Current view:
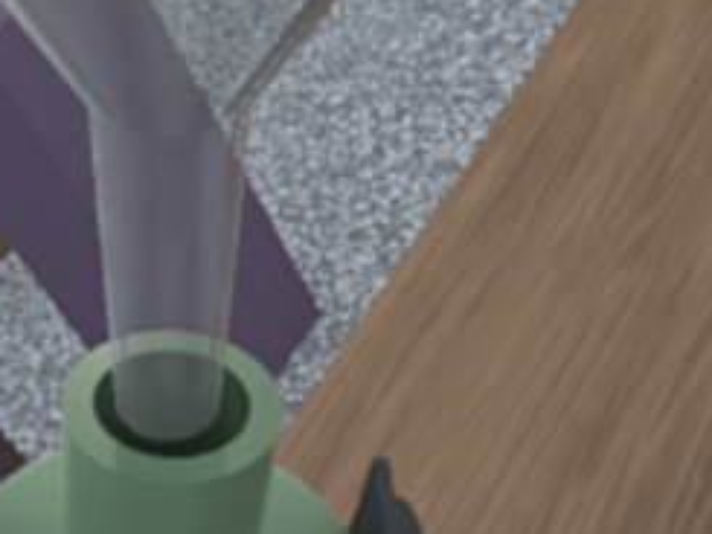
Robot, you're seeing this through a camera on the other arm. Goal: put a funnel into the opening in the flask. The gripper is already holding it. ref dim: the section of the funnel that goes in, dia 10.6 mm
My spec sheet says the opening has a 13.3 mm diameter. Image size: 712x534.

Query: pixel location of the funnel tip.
(167, 403)

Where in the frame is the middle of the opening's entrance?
(171, 401)

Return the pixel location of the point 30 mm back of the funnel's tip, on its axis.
(170, 46)

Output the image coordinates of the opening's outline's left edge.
(92, 396)

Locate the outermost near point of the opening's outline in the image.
(167, 458)

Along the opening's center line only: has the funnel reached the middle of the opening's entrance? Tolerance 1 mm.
yes

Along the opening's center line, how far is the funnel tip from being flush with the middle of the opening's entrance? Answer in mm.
0.3 mm

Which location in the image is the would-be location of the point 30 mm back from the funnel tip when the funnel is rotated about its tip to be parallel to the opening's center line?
(193, 47)

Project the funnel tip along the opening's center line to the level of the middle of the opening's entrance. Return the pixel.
(167, 406)

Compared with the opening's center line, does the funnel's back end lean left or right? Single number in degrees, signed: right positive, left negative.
-2.7

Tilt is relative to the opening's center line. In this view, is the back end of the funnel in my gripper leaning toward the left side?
Yes

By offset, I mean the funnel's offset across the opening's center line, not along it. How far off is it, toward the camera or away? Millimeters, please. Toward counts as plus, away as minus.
+0.6 mm

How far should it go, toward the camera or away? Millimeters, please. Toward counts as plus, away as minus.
-0.6 mm
